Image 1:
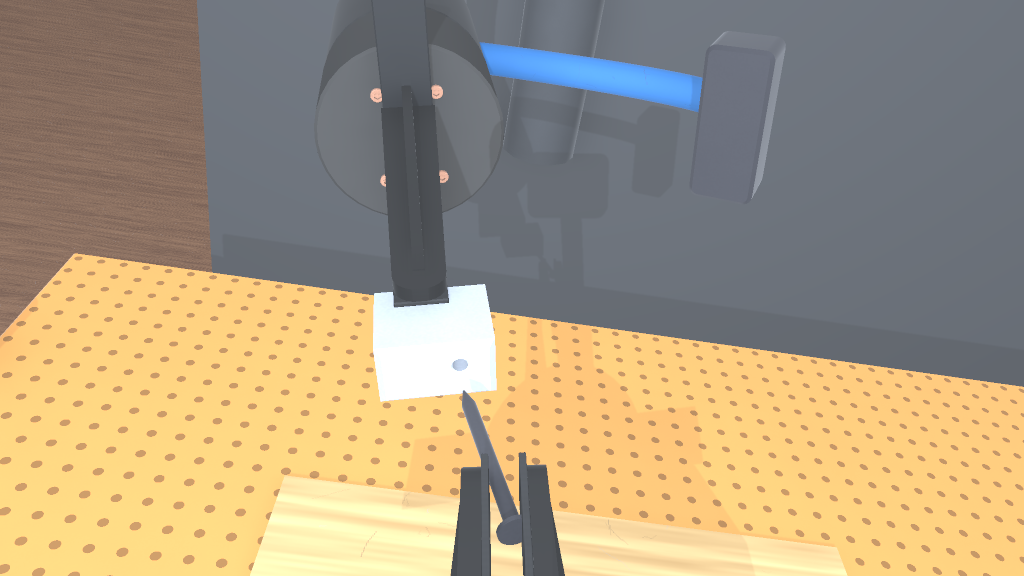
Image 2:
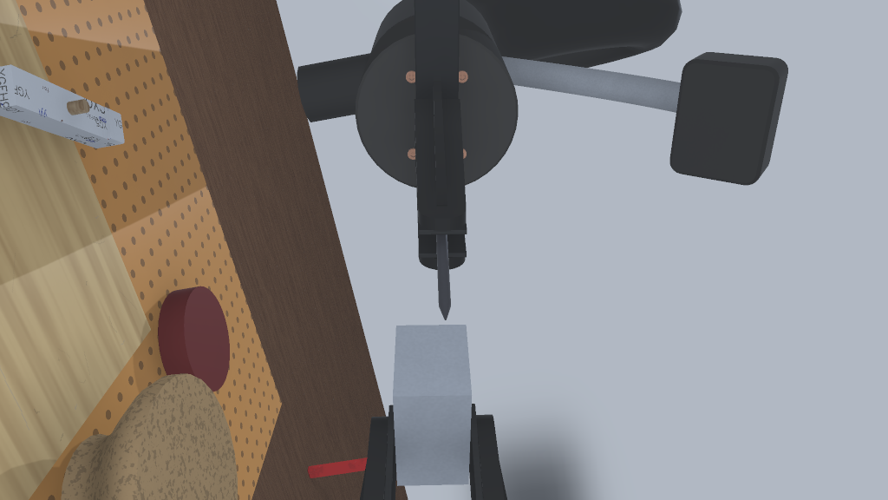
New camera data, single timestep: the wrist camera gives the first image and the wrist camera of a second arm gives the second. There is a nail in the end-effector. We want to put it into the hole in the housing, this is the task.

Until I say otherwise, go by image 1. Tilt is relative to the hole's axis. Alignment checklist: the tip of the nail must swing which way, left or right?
right
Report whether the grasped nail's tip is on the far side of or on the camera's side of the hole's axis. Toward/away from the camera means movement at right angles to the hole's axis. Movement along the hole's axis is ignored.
Camera's side
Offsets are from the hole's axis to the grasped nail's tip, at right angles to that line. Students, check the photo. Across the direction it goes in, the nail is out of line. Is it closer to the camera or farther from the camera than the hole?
Closer
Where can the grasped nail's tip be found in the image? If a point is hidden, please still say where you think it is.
[463, 390]
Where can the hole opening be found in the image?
[460, 366]
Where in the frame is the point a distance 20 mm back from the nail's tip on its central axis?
[487, 454]
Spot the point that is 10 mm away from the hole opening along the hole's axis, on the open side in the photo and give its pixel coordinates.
[463, 394]
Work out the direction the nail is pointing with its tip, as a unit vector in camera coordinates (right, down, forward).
[-0.29, -0.55, 0.78]
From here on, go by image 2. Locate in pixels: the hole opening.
[439, 348]
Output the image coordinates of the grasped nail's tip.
[445, 319]
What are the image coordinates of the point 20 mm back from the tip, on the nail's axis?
[443, 264]
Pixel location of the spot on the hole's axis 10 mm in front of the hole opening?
[438, 321]
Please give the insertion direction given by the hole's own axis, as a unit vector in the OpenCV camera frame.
[0.03, 0.56, -0.83]
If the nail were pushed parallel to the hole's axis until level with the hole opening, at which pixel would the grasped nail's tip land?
[446, 348]
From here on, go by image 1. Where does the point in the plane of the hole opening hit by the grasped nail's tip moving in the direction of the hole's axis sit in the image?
[459, 360]
